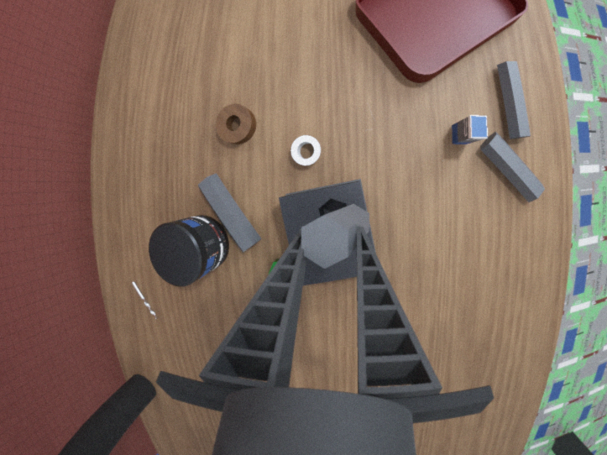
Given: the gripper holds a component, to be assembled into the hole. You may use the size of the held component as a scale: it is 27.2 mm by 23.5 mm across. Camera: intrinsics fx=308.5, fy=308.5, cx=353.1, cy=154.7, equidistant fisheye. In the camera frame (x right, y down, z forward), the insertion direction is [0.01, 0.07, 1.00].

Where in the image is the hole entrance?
(333, 214)

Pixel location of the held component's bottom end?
(353, 221)

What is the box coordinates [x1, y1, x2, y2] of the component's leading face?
[338, 204, 369, 238]

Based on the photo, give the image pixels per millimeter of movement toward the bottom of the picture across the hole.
1.2

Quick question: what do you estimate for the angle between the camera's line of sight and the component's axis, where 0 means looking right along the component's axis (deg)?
12.3 degrees

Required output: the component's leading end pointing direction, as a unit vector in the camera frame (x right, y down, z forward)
[0.17, 0.09, 0.98]

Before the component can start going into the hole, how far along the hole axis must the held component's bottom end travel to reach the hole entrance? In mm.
Hard to tell when looking along the axis: probably 30 to 57 mm. A side view would settle it.

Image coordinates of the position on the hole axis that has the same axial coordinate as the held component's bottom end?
(330, 219)

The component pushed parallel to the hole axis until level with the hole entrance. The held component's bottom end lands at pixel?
(353, 216)

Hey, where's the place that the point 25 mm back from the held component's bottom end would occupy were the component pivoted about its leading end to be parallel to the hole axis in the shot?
(353, 227)

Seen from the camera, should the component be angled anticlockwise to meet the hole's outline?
Yes

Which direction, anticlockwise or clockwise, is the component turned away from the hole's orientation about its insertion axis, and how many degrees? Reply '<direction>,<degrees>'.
clockwise,11.7

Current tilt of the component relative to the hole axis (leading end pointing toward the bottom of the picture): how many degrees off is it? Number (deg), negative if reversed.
+1.3

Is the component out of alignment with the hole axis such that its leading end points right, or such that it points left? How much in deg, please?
Right, 9.6 degrees

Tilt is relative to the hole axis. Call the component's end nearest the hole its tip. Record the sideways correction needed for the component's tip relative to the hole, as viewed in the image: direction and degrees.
Left, 9.6°

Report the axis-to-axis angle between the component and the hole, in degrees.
9.7 degrees
